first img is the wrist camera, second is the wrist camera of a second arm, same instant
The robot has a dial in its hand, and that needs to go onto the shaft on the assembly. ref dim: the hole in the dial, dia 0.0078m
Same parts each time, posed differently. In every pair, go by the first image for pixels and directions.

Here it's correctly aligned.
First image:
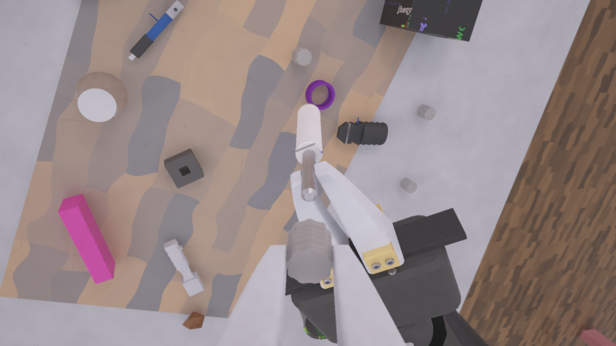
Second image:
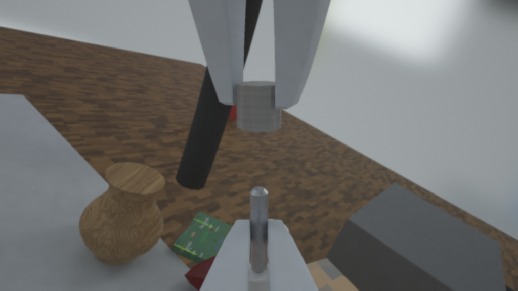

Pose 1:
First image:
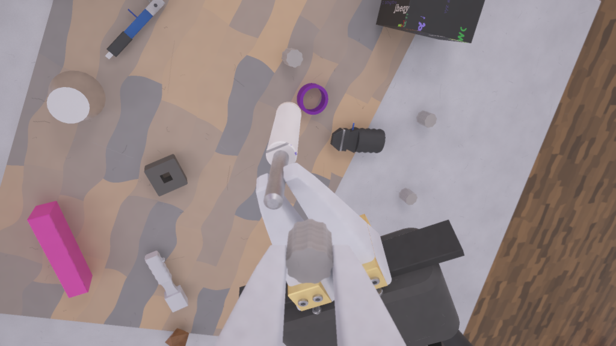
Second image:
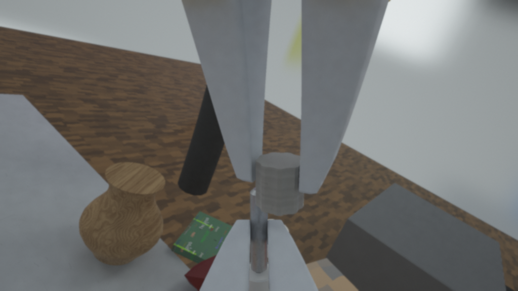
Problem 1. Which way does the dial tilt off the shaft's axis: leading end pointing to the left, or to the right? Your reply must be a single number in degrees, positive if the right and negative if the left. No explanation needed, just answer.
0
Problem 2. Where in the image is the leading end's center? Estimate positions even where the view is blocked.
(309, 236)
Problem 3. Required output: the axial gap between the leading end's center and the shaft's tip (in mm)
2

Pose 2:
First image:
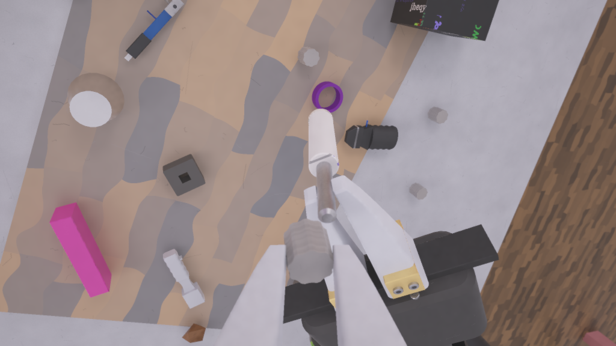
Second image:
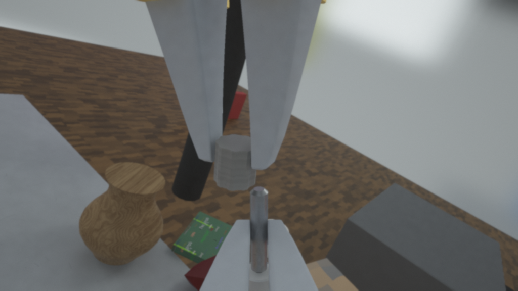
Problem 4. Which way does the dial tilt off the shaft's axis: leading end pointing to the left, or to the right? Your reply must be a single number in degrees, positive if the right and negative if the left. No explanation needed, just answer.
-7
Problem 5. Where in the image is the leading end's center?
(305, 234)
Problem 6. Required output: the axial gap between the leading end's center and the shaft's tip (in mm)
4

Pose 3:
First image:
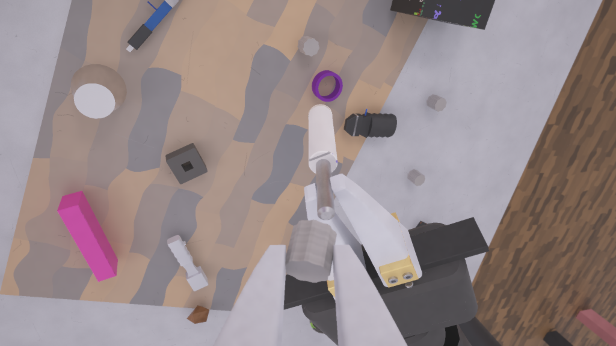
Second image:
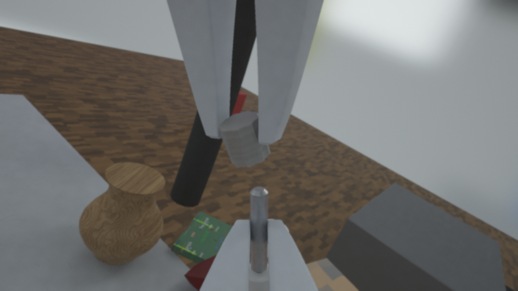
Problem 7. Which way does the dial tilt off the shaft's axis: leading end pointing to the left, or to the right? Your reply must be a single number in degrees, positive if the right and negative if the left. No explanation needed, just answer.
12
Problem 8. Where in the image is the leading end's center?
(314, 231)
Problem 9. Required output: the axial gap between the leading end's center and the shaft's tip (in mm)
13
